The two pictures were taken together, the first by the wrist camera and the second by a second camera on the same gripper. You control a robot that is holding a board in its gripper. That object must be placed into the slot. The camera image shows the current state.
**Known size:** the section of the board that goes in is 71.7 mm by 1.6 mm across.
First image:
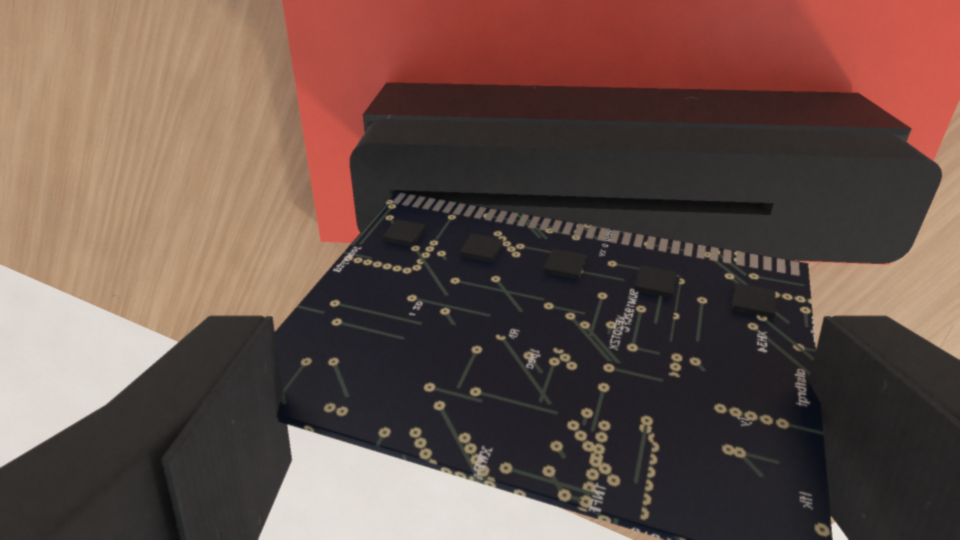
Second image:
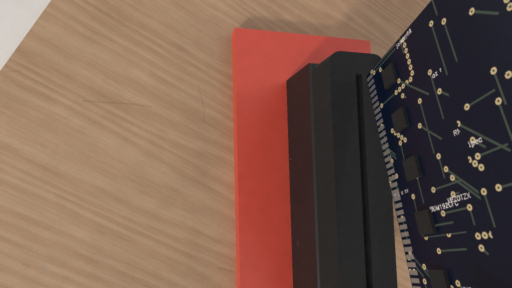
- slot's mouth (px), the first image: (577, 202)
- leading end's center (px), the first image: (582, 227)
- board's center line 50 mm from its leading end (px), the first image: (490, 461)
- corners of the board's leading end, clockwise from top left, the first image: (403, 192), (798, 260), (795, 268), (404, 199)
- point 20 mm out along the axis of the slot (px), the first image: (583, 255)
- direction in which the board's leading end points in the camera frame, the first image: [0.34, -0.60, 0.72]
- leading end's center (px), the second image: (391, 180)
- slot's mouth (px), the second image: (364, 179)
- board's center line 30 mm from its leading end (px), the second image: (465, 146)
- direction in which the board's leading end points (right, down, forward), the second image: [-0.14, 0.34, 0.93]
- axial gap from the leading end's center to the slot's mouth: 12.1 mm
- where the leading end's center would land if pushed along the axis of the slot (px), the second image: (367, 180)
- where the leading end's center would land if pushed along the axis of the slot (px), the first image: (578, 197)

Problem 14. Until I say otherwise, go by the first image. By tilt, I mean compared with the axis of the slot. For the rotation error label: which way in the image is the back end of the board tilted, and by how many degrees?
Left, 16°

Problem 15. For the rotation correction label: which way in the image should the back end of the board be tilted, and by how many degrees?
Right, 16°

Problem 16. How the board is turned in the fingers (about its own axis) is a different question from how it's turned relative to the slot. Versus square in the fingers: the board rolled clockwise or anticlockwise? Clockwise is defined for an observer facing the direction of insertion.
anticlockwise

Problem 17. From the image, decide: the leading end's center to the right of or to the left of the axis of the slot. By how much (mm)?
right, 0.4 mm

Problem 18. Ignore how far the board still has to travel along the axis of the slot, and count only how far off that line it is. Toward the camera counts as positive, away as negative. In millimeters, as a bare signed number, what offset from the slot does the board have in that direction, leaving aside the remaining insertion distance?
1.0

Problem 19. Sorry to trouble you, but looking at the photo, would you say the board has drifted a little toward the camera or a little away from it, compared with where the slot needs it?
toward

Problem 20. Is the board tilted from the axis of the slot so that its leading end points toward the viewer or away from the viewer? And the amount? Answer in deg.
toward, 3°

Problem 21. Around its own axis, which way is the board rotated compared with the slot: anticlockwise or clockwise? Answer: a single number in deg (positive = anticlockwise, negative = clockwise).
0

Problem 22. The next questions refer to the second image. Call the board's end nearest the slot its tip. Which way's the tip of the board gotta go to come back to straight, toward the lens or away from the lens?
Toward

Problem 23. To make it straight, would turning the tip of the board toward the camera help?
Yes
